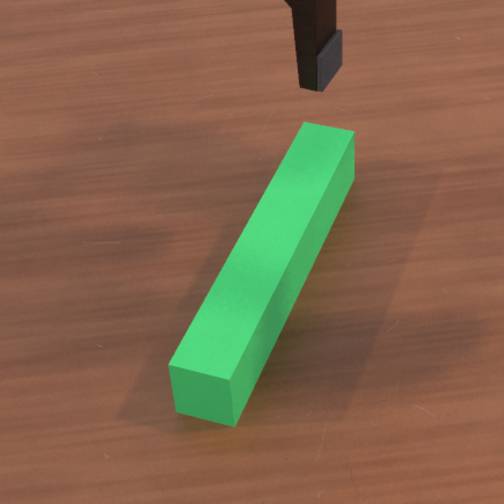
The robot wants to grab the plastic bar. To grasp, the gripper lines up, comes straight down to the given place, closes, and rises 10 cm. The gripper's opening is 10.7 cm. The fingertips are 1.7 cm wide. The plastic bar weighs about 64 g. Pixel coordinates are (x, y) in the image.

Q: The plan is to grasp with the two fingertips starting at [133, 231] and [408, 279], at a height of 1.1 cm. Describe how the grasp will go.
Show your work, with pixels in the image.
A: Way in: clear.
The fingers overlap it by 1.3 cm from their tips.
Width at the pads: 2.1 cm
Once gripped, the pads press on it head-on.
Weight: about 64 g
Center of mass: [272, 260], 0.3 cm horizontally from the middle of where it's gripped
The pads can hold that.
Answer: It's held firmly, and lifts cleanly.
